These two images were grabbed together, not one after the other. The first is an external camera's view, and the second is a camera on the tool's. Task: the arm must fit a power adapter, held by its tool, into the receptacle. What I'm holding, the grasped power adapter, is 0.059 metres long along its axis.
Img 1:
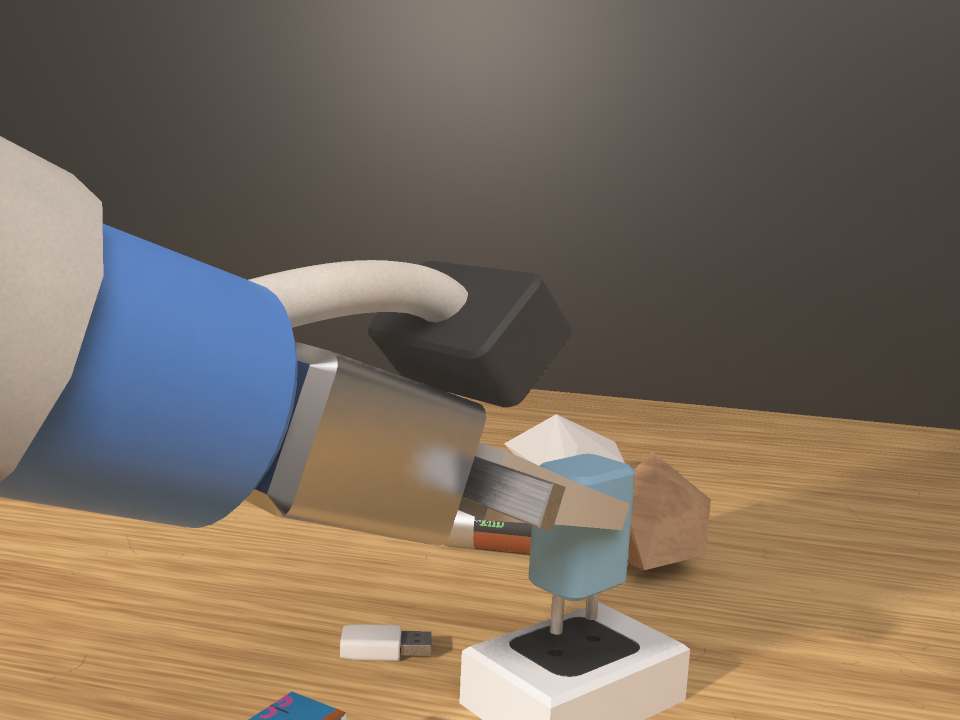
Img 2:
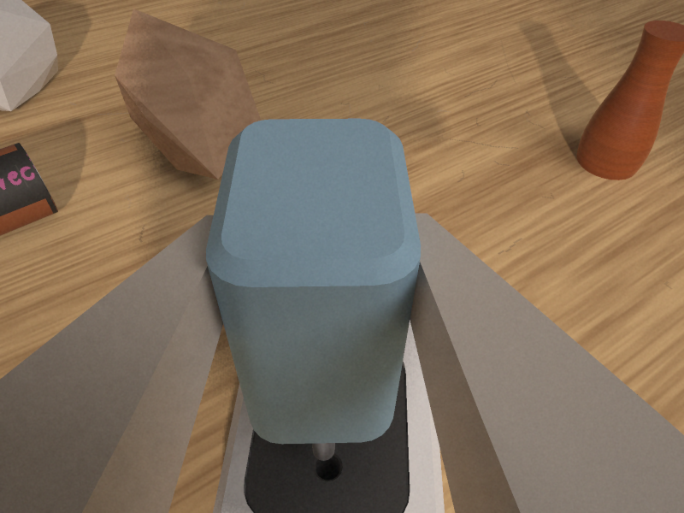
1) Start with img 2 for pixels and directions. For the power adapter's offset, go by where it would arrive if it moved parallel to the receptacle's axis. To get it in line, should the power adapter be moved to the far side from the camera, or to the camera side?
To the camera side, 0.7 mm.

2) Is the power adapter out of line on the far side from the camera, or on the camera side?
On the far side from the camera, 0.7 mm.

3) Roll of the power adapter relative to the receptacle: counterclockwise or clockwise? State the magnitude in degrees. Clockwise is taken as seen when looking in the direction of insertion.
Counterclockwise, 4°

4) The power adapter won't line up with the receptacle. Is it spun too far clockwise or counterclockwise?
It's spun 4° too far counterclockwise.

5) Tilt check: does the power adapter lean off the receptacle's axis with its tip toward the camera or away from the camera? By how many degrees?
Toward, 1°

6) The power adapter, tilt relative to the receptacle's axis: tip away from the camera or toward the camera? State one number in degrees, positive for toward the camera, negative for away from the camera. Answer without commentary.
1

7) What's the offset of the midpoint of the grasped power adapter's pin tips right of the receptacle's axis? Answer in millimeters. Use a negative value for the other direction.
-1.5

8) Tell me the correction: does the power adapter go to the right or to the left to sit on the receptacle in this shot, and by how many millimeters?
To the right, 1.5 millimeters
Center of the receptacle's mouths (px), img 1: [574, 644]
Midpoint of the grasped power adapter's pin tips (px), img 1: [573, 625]
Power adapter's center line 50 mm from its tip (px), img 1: [584, 490]
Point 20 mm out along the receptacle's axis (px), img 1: [578, 592]
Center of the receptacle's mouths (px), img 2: [331, 422]
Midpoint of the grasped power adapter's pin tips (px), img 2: [323, 405]
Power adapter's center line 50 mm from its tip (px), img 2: [316, 232]
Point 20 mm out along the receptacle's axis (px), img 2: [330, 375]
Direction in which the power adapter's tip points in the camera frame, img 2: [-0.01, 0.69, 0.73]
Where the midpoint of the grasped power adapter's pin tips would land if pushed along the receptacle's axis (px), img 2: [324, 419]
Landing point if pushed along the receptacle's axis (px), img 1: [572, 642]

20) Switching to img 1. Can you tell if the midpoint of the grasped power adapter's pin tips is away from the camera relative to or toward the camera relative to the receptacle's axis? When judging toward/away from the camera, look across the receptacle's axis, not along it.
Away

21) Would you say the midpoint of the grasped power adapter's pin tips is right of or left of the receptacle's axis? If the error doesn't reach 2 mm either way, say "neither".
neither

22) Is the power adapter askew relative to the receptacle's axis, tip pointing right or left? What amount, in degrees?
0°
